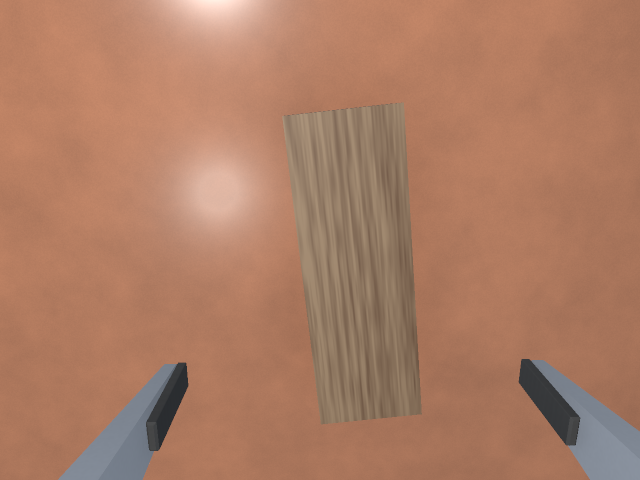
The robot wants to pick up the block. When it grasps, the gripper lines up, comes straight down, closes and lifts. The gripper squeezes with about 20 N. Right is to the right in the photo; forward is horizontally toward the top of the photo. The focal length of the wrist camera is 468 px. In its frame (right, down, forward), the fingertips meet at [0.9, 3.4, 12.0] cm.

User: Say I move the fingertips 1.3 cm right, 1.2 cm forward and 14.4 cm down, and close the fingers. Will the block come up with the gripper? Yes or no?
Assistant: Yes
